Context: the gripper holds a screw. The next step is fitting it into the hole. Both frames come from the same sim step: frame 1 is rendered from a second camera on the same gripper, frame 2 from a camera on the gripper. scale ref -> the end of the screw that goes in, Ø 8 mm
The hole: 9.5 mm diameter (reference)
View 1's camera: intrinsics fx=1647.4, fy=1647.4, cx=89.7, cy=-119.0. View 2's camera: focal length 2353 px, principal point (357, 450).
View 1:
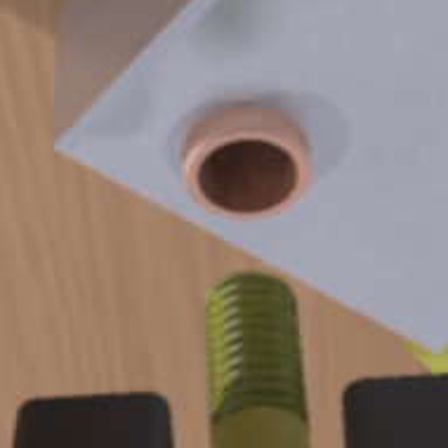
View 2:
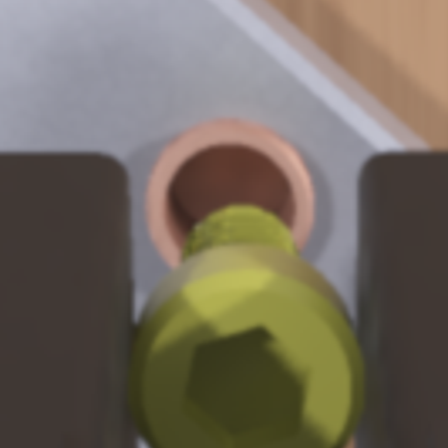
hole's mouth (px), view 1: (247, 176)
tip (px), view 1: (250, 300)
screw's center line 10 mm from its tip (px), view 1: (257, 396)
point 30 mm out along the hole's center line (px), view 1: (272, 445)
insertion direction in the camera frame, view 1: [0.02, -0.55, 0.84]
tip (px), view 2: (240, 266)
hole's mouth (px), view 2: (229, 208)
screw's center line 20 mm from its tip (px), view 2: (244, 336)
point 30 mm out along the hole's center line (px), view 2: (227, 297)
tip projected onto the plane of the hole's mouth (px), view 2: (240, 221)
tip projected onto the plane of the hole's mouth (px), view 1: (238, 169)

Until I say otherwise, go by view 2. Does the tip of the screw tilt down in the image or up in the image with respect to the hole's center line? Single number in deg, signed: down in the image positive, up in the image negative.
0

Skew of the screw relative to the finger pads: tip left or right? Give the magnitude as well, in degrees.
1 deg left

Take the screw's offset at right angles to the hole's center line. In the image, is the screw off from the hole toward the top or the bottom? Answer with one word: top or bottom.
bottom

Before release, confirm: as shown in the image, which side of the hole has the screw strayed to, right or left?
Right

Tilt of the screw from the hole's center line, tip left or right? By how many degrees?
1 deg left
